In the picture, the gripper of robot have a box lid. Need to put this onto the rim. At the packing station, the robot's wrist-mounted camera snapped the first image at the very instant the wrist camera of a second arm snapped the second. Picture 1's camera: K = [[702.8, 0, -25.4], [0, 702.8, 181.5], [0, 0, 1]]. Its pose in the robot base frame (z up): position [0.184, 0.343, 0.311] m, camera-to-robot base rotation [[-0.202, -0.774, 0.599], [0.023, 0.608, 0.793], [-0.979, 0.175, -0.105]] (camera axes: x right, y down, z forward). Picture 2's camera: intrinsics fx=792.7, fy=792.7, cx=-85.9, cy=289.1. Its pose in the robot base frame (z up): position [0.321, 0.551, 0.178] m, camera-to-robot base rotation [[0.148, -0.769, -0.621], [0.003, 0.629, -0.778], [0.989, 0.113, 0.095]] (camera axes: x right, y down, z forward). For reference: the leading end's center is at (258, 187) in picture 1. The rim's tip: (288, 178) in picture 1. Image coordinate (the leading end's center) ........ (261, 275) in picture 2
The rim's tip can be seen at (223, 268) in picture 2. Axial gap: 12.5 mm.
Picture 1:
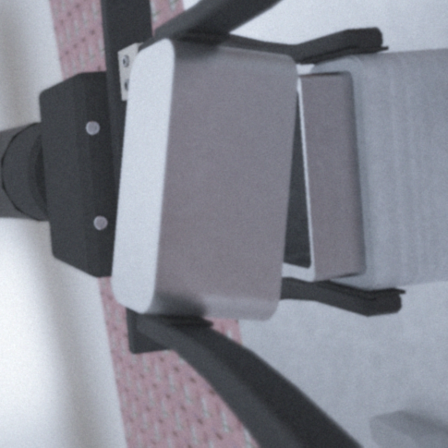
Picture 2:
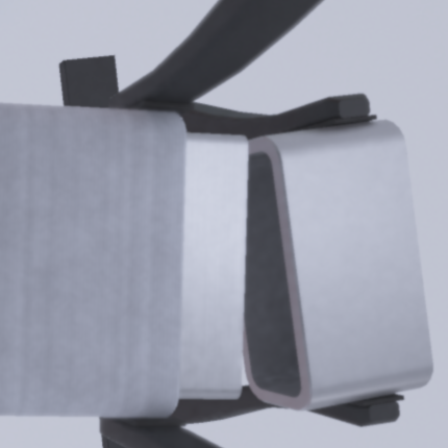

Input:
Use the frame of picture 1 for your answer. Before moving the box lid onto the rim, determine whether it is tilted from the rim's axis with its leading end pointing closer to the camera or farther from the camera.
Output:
farther
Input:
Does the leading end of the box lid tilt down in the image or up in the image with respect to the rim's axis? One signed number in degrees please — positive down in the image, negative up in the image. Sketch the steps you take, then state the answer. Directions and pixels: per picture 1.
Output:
Leading end at (258, 187)
20 mm back along its center line: (152, 177)
If it were straight, that would be at (150, 198)
The difference has a component of 21.0 px up in the image
At about 5.74 px/mm, that's 21.0 / 5.74 = 3.7 mm
Its tail end leans asin(3.7 / 20) = 11° that way, so its leading end points down in the image
So: 11
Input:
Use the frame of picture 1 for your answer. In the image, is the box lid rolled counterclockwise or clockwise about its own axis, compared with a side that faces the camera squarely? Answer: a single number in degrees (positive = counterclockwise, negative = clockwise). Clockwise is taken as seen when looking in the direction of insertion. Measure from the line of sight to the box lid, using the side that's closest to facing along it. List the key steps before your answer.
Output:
Across its leading end, its midline runs from (247, 316) to (268, 60)
Square to the camera, that would run from (243, 314) to (273, 59)
So it's rolled about 3° counterclockwise
So: 3
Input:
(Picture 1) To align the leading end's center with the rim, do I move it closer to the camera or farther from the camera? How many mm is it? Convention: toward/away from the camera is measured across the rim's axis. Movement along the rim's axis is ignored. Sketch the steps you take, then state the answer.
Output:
Leading end at (258, 187), rim at (288, 178)
Gap along the axis ≈ 12.5 mm
Pushed straight on, it lands at (323, 181)
Its miss has a component of 34.1 px closer to the camera
Scale that way ≈ 3.1 px/mm
Offset = 34.1 / 3.1 = 11.0 mm
So: farther, 11.0 mm
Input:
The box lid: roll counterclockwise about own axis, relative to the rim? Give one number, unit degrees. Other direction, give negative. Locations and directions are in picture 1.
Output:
1
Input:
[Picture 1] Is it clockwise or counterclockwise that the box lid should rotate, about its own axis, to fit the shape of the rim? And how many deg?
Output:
clockwise, 1°
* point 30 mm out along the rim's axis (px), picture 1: (141, 192)
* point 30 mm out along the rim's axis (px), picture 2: (403, 274)
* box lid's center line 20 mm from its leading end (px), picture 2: (366, 257)
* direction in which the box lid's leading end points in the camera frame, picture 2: [-0.98, 0.16, -0.14]
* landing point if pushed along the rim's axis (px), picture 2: (191, 272)
